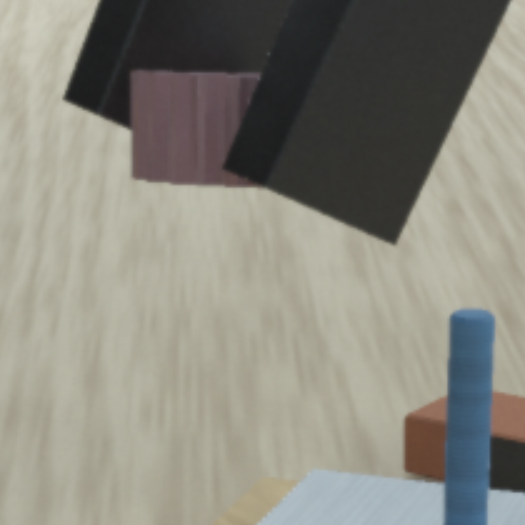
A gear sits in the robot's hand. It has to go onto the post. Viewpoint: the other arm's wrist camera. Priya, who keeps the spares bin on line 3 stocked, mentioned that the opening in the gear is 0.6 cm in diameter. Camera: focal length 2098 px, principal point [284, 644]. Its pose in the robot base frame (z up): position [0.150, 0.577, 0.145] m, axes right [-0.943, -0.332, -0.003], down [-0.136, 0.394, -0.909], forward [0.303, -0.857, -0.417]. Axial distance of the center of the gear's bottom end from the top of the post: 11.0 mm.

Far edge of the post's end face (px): [471, 308]
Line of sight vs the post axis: 74°
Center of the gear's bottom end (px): [248, 180]
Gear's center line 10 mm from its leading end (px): [251, 89]
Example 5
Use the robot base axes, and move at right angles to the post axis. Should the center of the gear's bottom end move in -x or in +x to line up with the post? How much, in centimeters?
2.85 cm -x
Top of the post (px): [472, 313]
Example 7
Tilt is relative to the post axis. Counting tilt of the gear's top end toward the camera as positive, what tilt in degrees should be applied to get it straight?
9°
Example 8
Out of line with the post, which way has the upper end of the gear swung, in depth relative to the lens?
Away from the lens
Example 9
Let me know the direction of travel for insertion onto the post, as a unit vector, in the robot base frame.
[0.00, 0.00, -1.00]
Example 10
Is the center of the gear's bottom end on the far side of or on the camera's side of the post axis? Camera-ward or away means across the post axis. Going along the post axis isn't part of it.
Far side
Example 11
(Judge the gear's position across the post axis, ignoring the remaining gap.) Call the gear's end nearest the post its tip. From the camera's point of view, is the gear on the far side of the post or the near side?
The far side
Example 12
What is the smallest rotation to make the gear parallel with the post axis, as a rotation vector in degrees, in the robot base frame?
[-9, -1, 0]
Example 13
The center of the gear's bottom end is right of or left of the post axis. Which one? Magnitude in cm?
2.50 cm left
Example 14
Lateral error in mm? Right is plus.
-25.0 mm
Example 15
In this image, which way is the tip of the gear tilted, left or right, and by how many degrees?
Left, 2 degrees
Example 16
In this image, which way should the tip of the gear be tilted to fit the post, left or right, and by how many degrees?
Right, 2 degrees
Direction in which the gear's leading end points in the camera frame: [-0.03, 0.96, 0.27]
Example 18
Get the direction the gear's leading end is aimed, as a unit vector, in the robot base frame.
[-0.02, 0.15, -0.99]
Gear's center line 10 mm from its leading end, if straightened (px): [248, 91]
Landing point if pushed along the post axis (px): [249, 275]
